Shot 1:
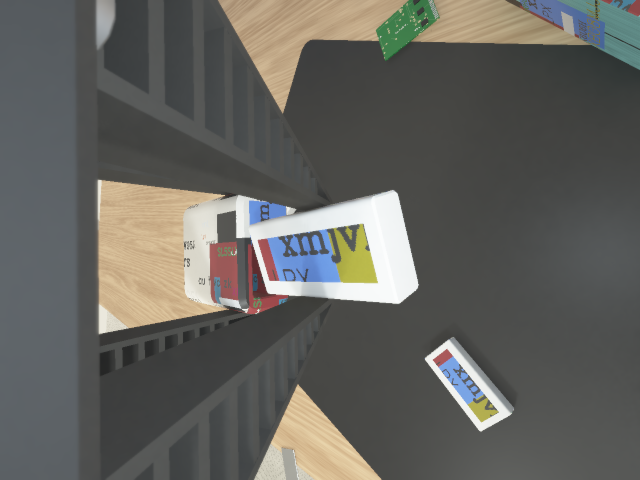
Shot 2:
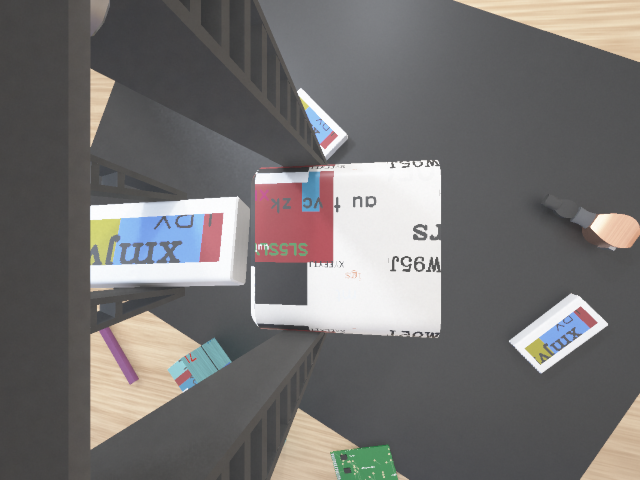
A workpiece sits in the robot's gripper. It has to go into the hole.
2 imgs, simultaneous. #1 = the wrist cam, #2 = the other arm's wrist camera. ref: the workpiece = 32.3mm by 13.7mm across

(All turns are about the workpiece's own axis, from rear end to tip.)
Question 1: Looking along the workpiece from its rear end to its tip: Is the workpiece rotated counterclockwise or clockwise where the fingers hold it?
counterclockwise

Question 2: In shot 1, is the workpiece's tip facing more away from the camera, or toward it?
away

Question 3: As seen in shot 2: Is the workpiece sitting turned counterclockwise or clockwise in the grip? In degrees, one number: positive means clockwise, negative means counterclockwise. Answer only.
15.9
